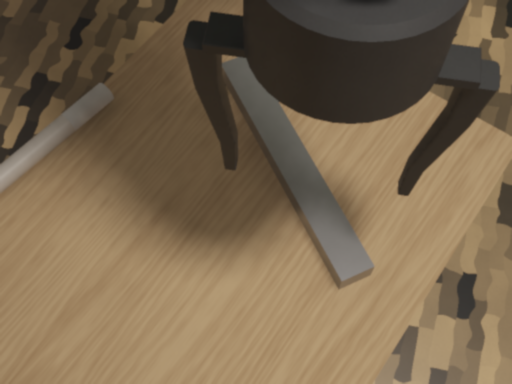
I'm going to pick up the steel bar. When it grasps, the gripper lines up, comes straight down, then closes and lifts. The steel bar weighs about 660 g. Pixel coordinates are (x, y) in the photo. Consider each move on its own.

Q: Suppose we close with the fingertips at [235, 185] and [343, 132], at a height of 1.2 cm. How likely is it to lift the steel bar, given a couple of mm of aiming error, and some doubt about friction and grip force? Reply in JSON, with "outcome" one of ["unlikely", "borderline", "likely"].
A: {"outcome": "likely"}

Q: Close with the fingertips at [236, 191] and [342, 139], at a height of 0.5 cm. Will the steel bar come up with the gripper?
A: Yes

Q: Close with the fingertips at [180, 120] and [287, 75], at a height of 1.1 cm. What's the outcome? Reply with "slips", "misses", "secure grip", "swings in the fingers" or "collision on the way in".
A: swings in the fingers

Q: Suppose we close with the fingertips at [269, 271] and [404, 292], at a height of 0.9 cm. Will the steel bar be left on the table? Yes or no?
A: Yes

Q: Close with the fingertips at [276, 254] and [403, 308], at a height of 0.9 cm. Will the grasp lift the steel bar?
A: No

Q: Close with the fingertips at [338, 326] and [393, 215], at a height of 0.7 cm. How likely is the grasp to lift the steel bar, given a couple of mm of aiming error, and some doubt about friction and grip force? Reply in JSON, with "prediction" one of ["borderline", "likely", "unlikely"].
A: {"prediction": "unlikely"}

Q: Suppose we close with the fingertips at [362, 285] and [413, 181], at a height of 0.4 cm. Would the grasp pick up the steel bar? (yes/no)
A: no

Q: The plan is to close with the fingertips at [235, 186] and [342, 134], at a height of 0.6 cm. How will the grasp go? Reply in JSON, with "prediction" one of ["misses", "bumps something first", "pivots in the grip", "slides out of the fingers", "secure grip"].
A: {"prediction": "secure grip"}

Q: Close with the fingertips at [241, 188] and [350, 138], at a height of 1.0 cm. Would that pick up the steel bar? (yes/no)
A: yes

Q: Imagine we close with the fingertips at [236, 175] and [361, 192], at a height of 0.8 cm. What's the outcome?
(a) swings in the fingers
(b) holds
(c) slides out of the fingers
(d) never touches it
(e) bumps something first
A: a

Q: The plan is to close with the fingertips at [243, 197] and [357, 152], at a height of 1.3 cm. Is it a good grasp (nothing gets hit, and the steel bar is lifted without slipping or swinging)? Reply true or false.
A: true
